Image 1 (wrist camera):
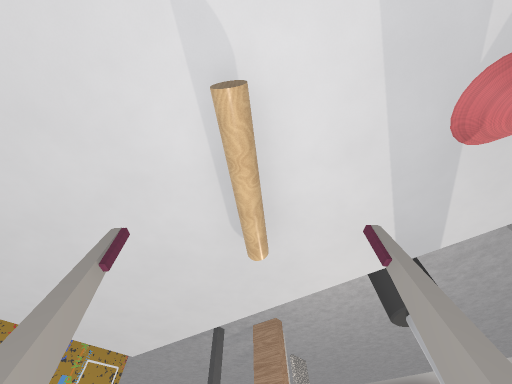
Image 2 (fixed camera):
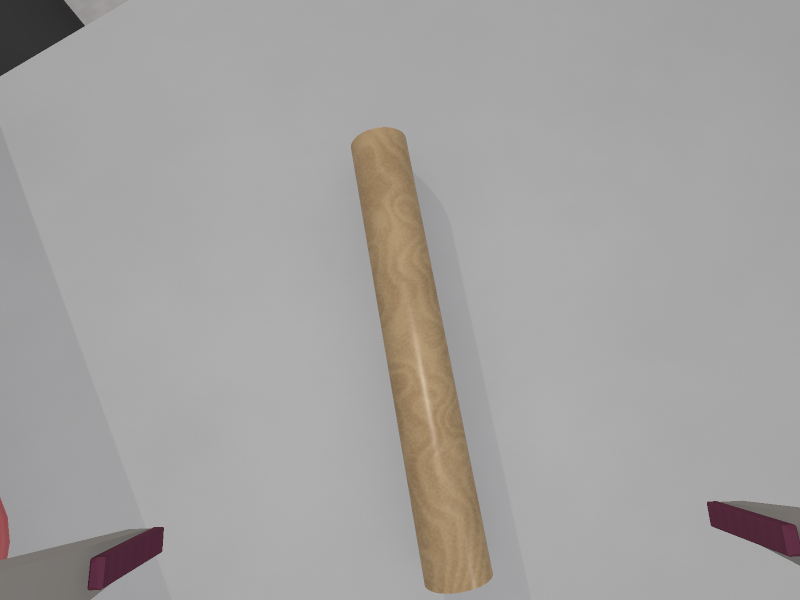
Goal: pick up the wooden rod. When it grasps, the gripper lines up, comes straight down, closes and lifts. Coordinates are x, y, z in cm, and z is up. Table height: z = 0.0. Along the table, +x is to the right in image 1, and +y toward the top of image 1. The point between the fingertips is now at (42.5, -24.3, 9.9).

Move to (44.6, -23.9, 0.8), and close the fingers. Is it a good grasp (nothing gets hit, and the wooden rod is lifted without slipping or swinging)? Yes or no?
Yes

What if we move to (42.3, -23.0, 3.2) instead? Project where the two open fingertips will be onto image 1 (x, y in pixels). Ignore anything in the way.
(167, 134) and (321, 134)

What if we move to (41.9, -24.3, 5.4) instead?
(153, 171) and (320, 171)
